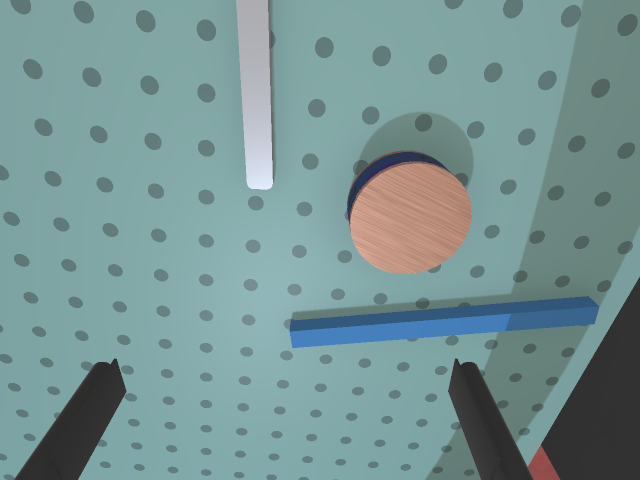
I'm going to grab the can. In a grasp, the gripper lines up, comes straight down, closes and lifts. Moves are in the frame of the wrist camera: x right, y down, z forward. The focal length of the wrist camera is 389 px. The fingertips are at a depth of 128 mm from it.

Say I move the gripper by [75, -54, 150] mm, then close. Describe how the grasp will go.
It's held firmly, and lifts cleanly.

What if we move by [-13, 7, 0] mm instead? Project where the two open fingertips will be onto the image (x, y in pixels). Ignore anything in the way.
[83, 396] and [412, 396]

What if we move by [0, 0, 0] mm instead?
[122, 375] and [451, 375]

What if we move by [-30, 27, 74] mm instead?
[137, 376] and [345, 376]
